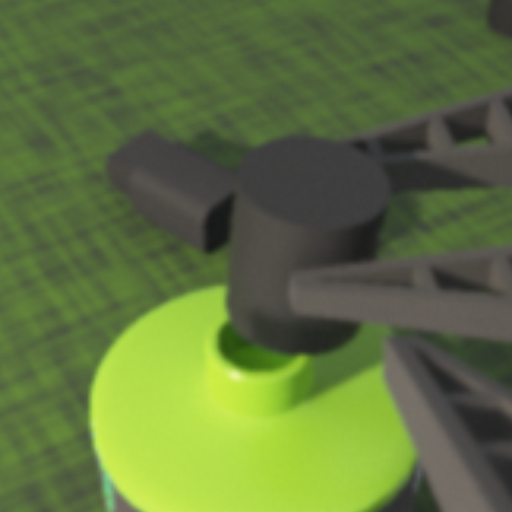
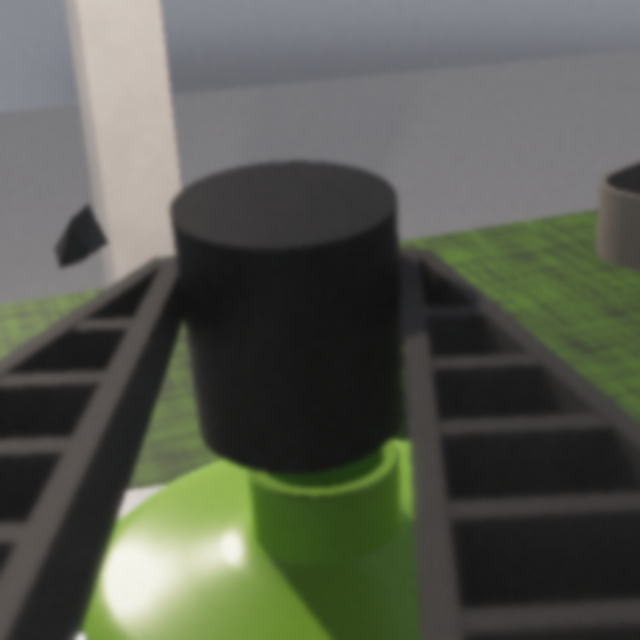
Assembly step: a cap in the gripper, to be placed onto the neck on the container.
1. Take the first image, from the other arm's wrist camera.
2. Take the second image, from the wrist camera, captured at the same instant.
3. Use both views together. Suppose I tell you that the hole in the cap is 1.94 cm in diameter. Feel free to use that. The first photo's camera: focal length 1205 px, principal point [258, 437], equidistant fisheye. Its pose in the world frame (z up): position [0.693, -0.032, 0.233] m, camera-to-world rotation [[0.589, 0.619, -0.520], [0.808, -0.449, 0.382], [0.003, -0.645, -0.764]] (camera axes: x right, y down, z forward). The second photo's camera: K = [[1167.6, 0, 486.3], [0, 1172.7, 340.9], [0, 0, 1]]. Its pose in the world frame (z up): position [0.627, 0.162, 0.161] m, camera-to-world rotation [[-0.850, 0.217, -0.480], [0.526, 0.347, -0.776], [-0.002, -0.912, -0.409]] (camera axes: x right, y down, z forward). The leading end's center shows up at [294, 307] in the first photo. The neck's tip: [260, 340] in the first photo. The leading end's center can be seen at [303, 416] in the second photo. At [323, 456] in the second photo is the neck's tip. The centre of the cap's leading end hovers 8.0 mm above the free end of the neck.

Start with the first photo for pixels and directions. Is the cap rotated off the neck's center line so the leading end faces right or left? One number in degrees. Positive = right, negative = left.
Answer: -5
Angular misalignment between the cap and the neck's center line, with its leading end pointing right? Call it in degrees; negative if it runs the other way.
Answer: -5
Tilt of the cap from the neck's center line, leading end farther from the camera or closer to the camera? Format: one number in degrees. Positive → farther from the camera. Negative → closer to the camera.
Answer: -1
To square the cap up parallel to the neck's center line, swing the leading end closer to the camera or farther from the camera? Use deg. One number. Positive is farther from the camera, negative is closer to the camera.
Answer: 1
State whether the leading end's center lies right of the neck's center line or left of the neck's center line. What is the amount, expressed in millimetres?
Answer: Right, 5.5 mm
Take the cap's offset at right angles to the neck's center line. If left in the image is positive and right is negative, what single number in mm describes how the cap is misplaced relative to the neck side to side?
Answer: -5.5 mm
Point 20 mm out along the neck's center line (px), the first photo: [260, 247]
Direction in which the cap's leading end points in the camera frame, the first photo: [-0.09, 0.65, 0.75]
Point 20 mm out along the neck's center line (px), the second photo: [312, 296]
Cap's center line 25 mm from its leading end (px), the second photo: [284, 204]
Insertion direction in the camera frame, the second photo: [0.00, 0.91, 0.41]
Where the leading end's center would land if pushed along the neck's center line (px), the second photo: [307, 479]
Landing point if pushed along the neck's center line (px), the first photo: [293, 343]
